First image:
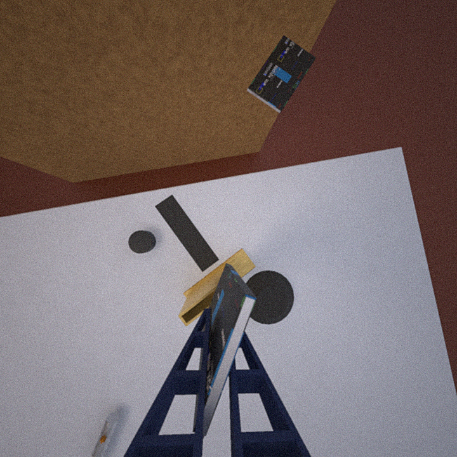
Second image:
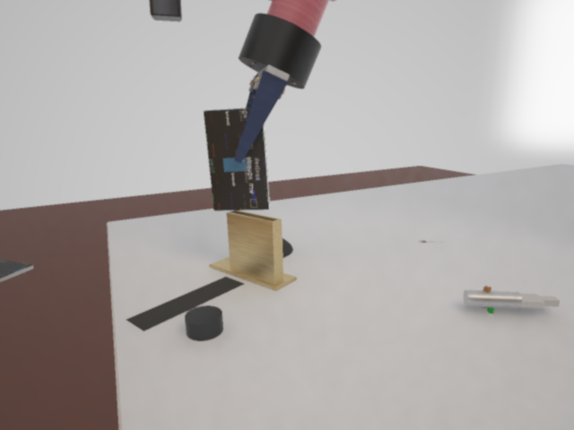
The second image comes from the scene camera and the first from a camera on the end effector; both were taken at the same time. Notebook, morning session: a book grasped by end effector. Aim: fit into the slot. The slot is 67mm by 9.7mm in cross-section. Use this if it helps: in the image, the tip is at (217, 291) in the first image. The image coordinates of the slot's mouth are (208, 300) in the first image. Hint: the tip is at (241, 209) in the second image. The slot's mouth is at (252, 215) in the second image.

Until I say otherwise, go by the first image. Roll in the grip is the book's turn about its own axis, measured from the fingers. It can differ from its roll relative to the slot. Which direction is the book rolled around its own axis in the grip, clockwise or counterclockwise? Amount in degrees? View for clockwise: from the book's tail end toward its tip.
Clockwise, 20°
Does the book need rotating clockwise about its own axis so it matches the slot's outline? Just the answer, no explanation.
Yes
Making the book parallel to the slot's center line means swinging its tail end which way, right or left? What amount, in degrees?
Left, 2°
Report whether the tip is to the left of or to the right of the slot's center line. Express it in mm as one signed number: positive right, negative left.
+9
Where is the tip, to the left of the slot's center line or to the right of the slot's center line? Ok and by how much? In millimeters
Right, 9 mm
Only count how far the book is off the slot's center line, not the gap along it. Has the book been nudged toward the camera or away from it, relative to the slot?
Toward it
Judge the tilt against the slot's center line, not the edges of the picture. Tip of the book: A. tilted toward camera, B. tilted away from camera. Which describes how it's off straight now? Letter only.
B
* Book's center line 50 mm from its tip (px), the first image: (219, 310)
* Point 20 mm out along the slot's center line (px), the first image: (208, 307)
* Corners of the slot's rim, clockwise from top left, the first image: (181, 316), (230, 277), (235, 284), (186, 323)
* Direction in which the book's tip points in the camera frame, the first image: [-0.10, 0.06, 0.99]
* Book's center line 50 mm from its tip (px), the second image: (238, 165)
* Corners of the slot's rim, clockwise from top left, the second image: (229, 212), (235, 210), (278, 219), (272, 221)
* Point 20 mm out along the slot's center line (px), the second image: (252, 198)
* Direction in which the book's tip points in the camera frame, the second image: [0.06, 0.97, 0.24]
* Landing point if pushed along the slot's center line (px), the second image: (242, 214)
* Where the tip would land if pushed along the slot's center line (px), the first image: (217, 290)
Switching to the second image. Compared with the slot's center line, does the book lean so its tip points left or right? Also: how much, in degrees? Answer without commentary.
Right, 2°
